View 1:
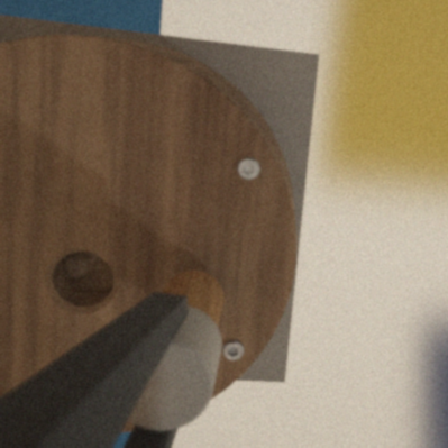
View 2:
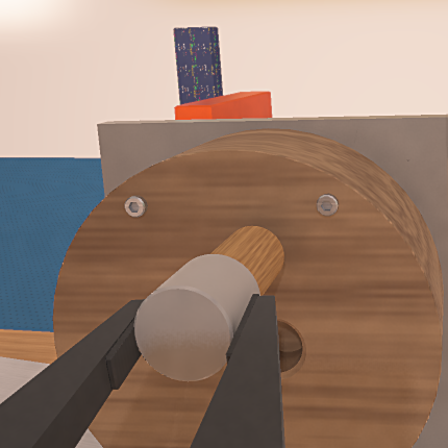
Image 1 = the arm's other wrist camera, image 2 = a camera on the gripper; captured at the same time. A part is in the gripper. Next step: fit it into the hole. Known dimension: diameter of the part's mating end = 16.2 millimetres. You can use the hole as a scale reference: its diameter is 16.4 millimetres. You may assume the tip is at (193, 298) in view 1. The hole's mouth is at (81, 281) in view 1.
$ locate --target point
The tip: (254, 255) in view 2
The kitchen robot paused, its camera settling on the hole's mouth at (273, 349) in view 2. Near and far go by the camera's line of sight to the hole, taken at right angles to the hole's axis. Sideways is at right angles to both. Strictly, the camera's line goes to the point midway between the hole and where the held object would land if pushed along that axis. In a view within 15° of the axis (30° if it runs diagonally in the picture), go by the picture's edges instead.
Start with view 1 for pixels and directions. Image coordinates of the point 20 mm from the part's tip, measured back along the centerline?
(181, 332)
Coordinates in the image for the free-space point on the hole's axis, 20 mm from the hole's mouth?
(54, 312)
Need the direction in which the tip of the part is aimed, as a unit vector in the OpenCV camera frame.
[-0.13, -0.21, 0.97]
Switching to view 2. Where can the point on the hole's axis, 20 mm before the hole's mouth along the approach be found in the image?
(250, 389)
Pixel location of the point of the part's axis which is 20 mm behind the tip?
(226, 285)
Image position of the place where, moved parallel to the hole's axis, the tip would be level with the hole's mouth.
(264, 244)
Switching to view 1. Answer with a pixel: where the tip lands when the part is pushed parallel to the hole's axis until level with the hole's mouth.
(197, 286)
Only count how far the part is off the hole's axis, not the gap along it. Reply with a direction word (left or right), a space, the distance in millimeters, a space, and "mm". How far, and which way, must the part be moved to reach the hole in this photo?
left 28.0 mm
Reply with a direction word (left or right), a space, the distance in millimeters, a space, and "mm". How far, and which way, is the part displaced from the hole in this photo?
right 28.0 mm
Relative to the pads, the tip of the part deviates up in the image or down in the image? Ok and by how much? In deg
Down, 4.4 deg
